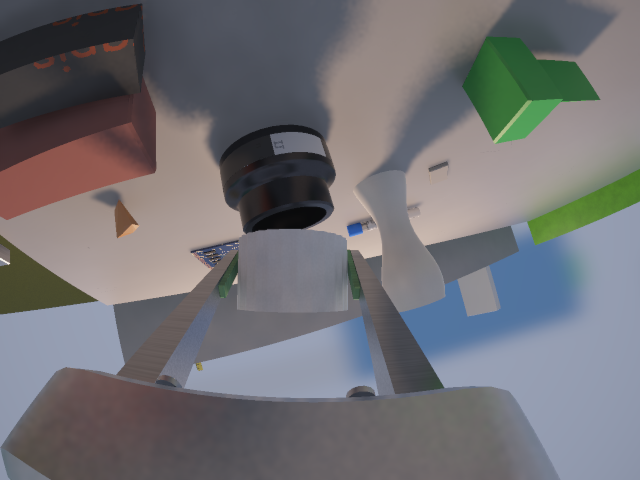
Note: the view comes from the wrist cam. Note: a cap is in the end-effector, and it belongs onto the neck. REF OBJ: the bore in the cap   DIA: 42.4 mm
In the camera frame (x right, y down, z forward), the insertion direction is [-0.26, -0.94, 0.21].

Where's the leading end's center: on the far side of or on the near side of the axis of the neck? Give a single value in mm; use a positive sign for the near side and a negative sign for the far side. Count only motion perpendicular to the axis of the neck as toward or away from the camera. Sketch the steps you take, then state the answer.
Leading end at [292, 241], neck at [289, 222]
Gap along the axis ≈ 8.9 mm
Pushed straight on, it lands at [288, 222]
Its miss has a component of 0.6 px to the near side
Scale that way ≈ 0.67 px/mm
Offset = 0.6 / 0.67 = 0.9 mm
Answer: 0.9
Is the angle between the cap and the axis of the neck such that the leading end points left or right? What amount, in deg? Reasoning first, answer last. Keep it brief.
Leading end at [292, 241]
20 mm back along its center line: [292, 287]
If it were straight, that would be at [304, 285]
The difference has a component of 12.3 px left
At about 2.36 px/mm, that's 12.3 / 2.36 = 5.2 mm
Its tail end leans asin(5.2 / 20) = 15° that way, so its leading end points right
Answer: 15 deg right
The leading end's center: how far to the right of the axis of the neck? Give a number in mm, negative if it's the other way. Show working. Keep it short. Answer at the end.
Leading end at [292, 241], neck at [289, 222]
Gap along the axis ≈ 8.9 mm
Pushed straight on, it lands at [288, 222]
Its miss has a component of 1.4 px left
Scale that way ≈ 2.26 px/mm
Offset = 1.4 / 2.26 = 0.6 mm
Answer: -0.6
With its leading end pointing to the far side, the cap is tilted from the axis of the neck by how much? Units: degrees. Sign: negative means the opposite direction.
-2
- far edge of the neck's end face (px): [292, 233]
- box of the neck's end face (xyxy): [245, 203, 332, 238]
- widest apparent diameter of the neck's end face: 90 px
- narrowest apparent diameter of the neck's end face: 27 px
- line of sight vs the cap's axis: 79 deg
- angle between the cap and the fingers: 57 deg
